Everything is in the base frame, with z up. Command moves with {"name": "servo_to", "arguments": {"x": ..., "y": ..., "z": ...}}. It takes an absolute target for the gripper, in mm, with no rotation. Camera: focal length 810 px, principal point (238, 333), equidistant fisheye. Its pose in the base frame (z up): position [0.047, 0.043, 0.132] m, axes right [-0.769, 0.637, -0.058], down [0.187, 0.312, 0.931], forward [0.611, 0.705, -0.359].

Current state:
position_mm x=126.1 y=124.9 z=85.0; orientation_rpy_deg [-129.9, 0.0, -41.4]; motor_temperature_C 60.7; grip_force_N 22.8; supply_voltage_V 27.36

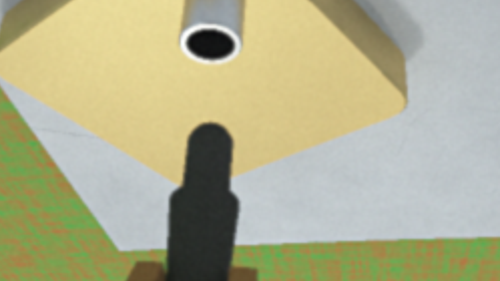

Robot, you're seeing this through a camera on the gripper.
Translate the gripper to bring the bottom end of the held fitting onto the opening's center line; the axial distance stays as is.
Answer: {"name": "servo_to", "arguments": {"x": 127.1, "y": 123.5, "z": 85.0}}
